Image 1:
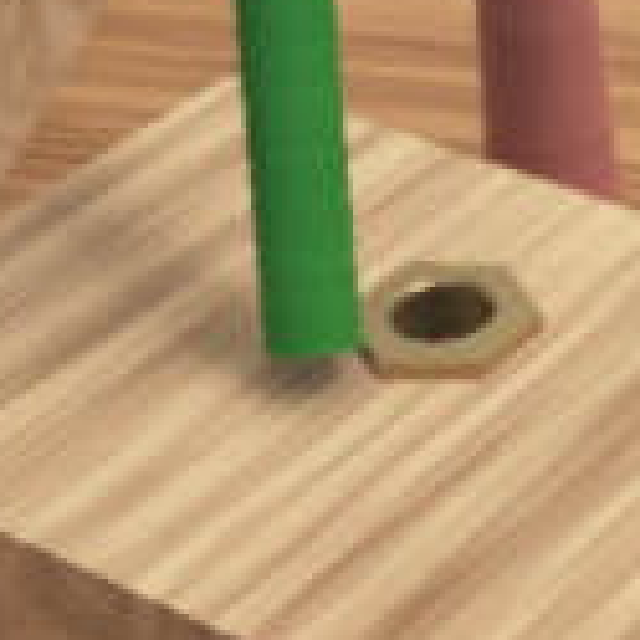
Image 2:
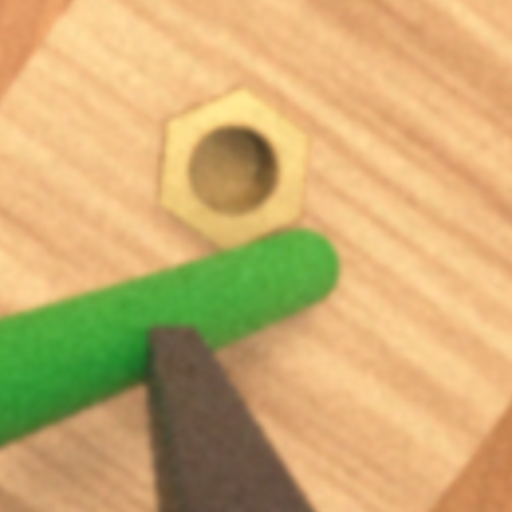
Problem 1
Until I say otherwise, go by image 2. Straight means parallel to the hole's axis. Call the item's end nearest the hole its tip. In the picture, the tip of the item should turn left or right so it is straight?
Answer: left
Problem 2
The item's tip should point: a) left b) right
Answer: a
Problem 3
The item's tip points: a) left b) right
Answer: b
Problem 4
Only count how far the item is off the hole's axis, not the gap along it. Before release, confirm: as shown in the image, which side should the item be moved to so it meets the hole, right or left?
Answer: Left
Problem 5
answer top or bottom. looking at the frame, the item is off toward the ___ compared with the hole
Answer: bottom
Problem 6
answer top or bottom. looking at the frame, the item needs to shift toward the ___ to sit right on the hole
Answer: top
